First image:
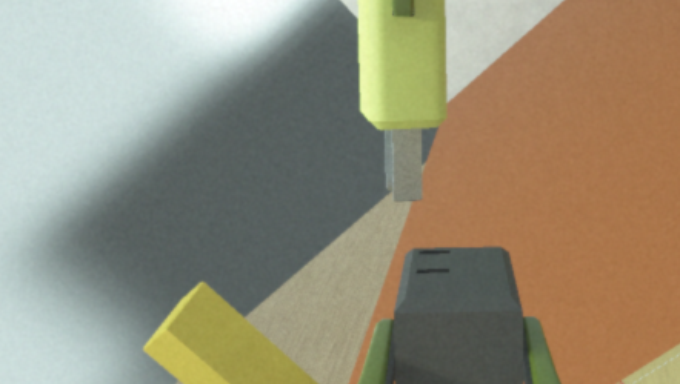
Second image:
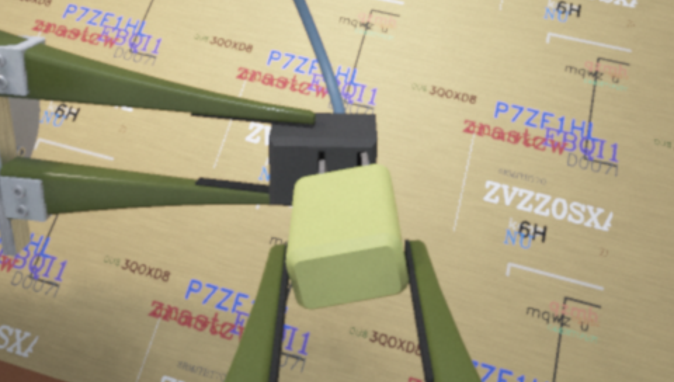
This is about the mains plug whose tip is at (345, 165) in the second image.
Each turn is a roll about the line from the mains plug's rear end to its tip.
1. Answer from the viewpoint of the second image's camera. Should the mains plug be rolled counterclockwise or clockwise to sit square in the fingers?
clockwise
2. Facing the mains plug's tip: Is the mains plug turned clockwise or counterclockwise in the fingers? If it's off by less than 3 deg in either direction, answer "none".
clockwise
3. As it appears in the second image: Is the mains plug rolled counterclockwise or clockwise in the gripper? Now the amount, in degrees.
counterclockwise, 10 deg
